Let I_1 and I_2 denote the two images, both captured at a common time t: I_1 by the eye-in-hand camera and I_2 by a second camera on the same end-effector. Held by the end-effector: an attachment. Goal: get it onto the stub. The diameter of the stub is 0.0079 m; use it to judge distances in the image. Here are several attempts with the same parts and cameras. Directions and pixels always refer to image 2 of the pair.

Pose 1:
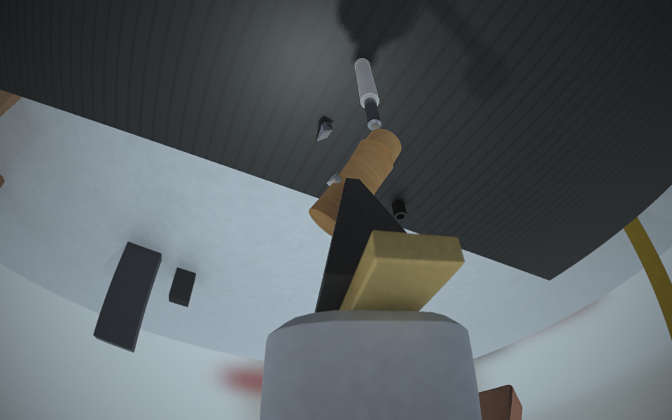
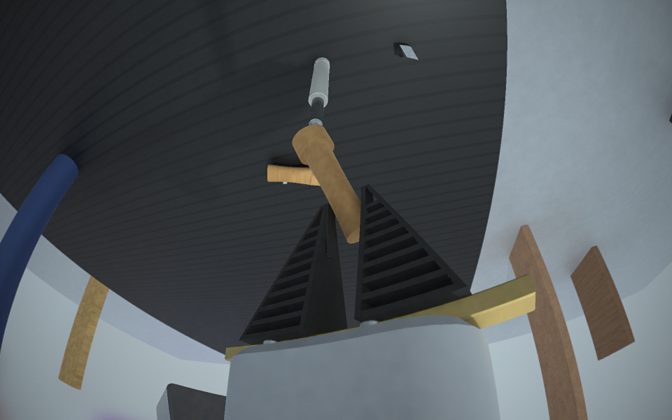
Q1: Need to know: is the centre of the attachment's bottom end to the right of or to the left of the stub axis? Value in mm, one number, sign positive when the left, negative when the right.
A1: 2.8

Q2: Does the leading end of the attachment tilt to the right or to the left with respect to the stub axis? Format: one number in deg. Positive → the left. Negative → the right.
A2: 28
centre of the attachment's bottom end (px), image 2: [308, 137]
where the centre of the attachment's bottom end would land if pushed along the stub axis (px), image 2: [310, 121]
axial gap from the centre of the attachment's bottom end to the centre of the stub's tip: 15.3 mm

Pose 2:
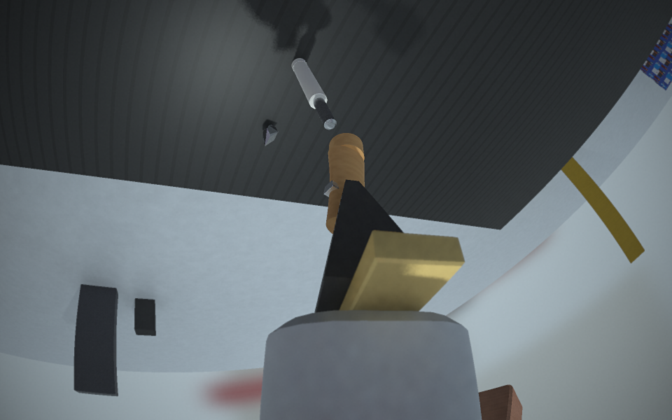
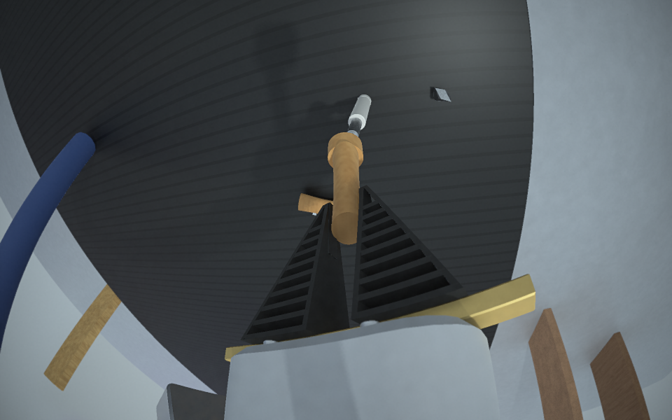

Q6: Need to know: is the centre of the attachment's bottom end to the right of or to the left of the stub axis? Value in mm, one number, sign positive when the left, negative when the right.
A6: 1.8

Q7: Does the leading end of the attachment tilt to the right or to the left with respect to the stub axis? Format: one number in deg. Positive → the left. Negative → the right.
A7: 13
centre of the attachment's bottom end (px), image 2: [345, 146]
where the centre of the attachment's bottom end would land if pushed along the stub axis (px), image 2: [349, 133]
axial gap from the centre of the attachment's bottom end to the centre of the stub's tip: 20.9 mm

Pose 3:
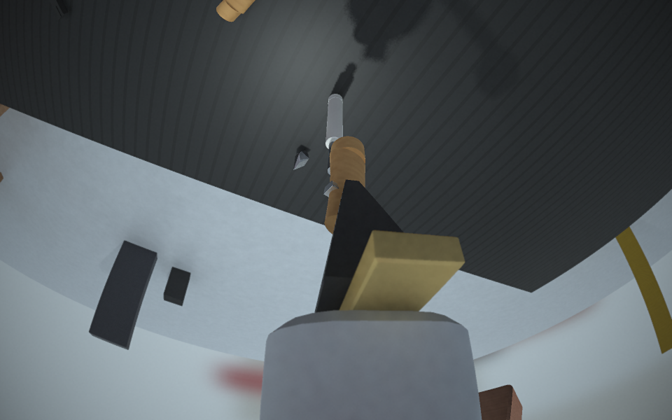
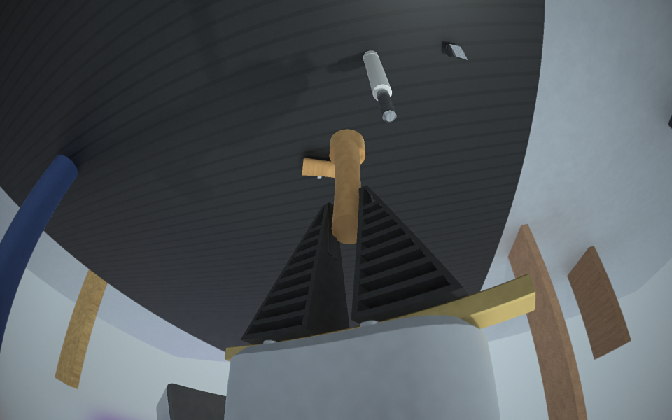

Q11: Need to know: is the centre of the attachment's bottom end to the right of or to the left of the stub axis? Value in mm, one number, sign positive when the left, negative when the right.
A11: 25.1

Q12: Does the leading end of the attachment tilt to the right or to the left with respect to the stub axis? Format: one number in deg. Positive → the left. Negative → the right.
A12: -2
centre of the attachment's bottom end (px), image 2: [347, 142]
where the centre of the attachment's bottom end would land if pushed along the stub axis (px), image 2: [346, 133]
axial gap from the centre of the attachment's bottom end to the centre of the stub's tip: 9.0 mm

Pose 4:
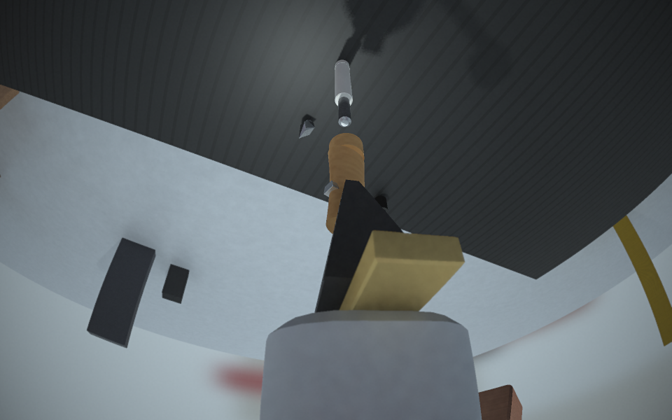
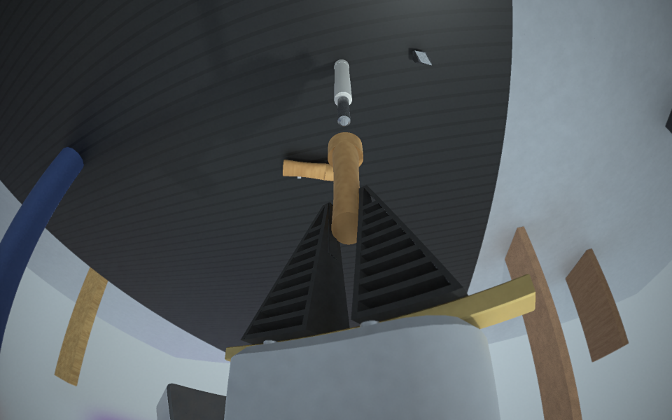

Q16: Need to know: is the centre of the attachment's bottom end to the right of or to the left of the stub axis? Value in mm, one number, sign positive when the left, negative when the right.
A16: 0.0

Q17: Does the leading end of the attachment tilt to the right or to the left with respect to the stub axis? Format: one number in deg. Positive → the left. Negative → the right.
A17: 0
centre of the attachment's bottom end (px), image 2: [345, 146]
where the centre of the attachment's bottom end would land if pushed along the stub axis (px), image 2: [344, 122]
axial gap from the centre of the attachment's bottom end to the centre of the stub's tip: 24.5 mm
